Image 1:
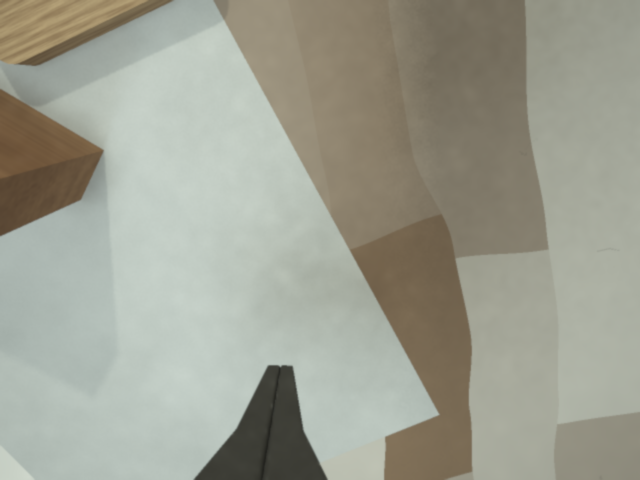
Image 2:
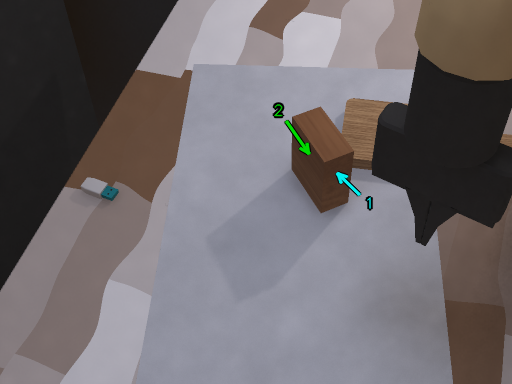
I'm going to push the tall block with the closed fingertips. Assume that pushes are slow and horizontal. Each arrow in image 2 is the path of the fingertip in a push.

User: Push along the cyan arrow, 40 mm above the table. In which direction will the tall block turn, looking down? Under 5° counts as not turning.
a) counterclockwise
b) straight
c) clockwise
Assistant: b

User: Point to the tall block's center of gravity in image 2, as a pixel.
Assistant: [320, 160]
